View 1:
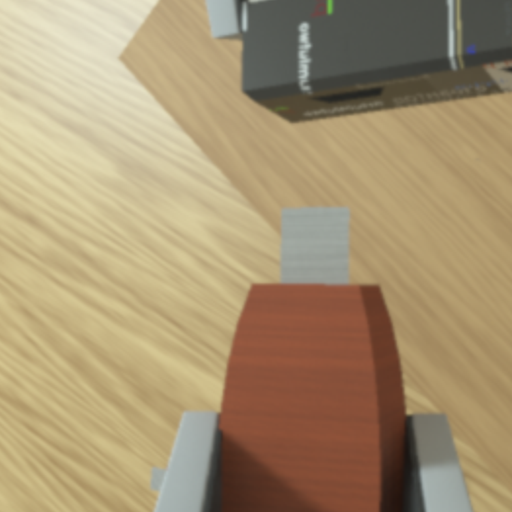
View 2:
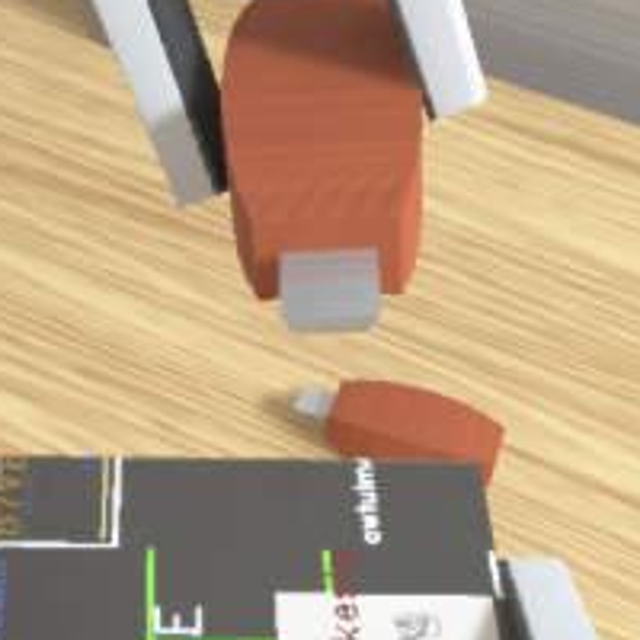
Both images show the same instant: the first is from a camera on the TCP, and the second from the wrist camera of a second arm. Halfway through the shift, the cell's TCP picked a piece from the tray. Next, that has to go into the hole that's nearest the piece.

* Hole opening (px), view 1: (350, 96)
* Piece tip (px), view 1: (317, 207)
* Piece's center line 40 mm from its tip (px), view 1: (315, 470)
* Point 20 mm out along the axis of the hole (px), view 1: (349, 219)
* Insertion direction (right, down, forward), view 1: [0.01, -0.99, 0.16]
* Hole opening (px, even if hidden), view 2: (302, 483)
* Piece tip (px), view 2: (330, 325)
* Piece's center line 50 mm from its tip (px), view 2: (320, 82)
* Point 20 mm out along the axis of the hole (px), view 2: (292, 336)
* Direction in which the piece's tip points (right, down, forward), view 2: [-0.06, 0.64, -0.76]
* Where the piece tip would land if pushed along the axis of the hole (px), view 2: (344, 462)
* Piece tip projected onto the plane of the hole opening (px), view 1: (318, 92)

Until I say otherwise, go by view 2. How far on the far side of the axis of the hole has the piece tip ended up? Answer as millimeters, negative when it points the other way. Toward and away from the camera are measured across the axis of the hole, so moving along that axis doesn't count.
-3.0

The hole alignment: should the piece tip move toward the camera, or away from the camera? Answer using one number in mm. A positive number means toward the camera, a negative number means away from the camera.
-3.0

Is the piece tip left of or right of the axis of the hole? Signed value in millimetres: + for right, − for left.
4.3

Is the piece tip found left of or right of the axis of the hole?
Right

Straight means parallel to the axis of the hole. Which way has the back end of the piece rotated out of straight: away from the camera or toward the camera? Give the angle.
Away from the camera, 7°

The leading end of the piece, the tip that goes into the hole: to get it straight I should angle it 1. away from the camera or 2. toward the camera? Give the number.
1

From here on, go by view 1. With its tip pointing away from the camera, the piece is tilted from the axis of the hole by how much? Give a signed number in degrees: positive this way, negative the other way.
-7
